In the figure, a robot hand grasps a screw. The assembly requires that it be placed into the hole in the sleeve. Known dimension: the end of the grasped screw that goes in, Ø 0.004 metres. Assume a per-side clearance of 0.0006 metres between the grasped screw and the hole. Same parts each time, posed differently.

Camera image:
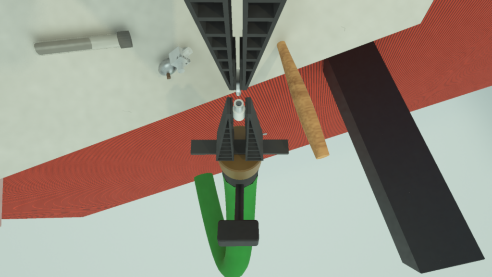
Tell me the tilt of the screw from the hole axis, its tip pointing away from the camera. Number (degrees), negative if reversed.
0
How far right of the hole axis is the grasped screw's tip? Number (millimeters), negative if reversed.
0.0
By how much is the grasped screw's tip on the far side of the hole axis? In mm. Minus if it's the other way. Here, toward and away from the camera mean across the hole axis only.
0.0

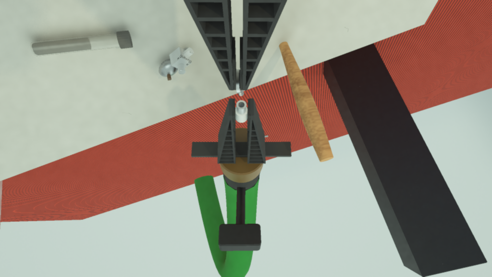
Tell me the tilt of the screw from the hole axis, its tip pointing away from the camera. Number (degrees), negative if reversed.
0
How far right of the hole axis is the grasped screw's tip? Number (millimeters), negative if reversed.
0.0
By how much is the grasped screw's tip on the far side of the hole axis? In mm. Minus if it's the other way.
3.4

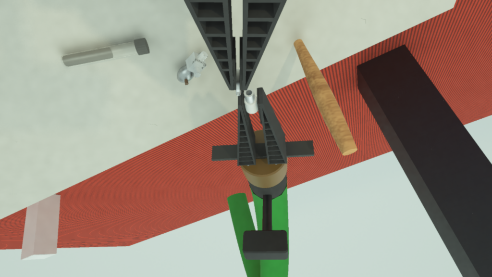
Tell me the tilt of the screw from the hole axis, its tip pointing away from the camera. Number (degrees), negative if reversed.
7
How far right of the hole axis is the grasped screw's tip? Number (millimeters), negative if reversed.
-8.1
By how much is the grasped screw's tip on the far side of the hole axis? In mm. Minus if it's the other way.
-3.2

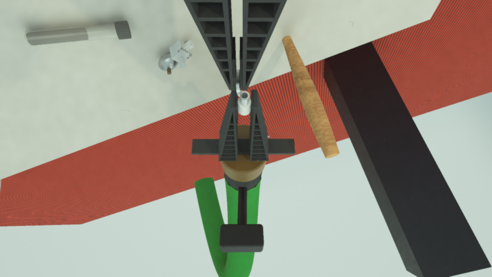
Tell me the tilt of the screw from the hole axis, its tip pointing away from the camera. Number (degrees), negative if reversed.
0
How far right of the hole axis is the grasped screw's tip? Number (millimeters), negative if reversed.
-3.8
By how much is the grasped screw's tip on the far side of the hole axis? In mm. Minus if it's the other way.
0.9

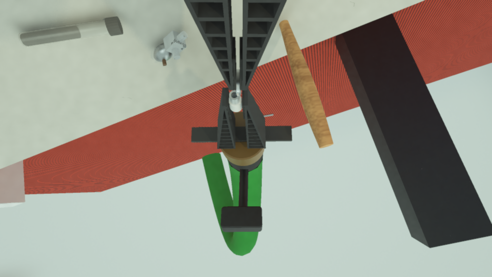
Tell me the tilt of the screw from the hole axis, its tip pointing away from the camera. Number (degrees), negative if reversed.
-5
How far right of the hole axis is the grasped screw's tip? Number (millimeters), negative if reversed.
3.4
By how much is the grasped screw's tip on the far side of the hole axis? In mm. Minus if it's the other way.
-0.5

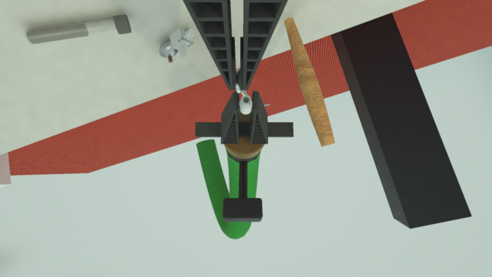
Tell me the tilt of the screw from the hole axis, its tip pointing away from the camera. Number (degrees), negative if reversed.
-10
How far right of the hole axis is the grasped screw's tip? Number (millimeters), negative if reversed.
-1.4
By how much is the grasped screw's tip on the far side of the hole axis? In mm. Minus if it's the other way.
1.5

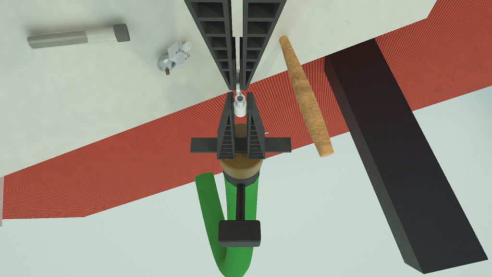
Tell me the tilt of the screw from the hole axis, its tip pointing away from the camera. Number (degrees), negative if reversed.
0
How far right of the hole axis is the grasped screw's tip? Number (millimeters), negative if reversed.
-0.9
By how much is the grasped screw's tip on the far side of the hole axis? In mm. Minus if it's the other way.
0.5

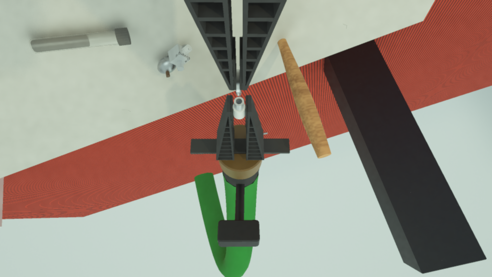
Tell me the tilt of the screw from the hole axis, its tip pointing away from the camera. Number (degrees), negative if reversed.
0
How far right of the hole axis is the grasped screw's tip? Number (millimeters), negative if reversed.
0.0
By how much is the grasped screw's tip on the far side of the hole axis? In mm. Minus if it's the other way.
0.4
